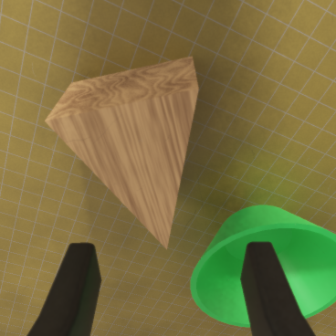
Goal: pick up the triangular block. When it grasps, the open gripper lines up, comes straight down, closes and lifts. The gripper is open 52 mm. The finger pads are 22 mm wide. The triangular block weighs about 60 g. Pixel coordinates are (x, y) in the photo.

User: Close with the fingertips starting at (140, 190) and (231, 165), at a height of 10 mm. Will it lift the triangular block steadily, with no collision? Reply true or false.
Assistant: true
